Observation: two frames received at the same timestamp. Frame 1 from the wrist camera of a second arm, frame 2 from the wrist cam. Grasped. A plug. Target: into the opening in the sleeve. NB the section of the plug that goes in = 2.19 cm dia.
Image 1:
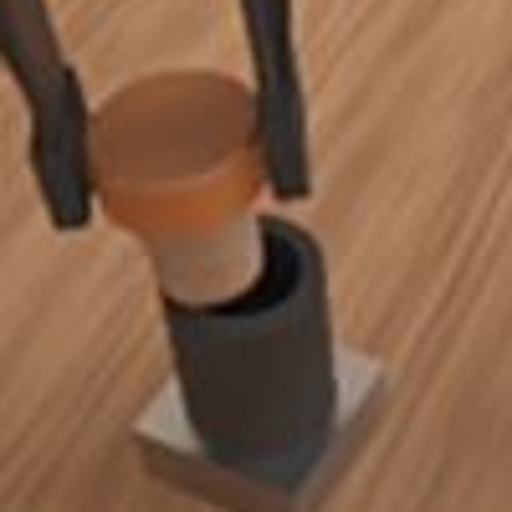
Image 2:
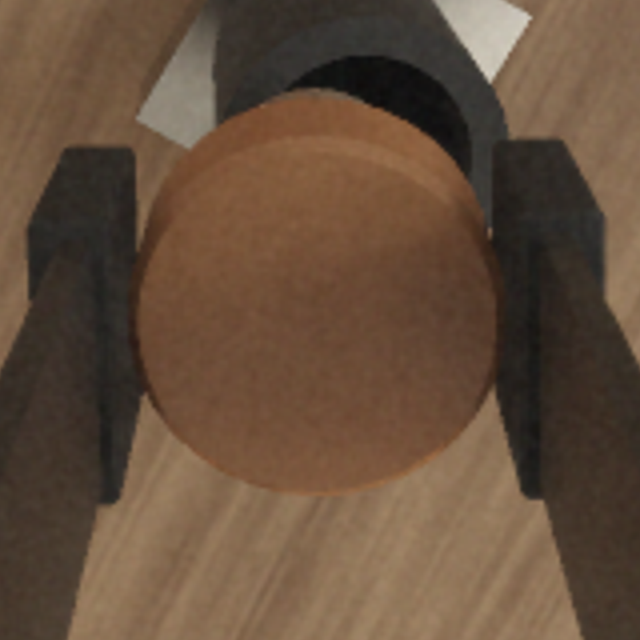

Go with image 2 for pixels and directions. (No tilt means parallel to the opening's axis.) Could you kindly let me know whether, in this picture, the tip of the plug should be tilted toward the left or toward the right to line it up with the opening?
The tip should be tilted toward the left.
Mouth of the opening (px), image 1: (240, 271)
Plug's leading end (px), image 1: (208, 264)
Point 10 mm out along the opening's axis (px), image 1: (234, 232)
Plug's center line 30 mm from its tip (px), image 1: (174, 140)
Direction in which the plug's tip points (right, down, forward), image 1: [0.15, 0.70, 0.70]
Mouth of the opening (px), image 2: (364, 161)
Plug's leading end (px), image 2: (313, 179)
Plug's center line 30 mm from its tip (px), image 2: (316, 305)
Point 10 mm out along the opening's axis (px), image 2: (375, 195)
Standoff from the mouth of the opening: 3.2 mm
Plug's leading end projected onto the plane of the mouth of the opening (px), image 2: (311, 169)
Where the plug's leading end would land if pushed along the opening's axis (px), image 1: (210, 276)
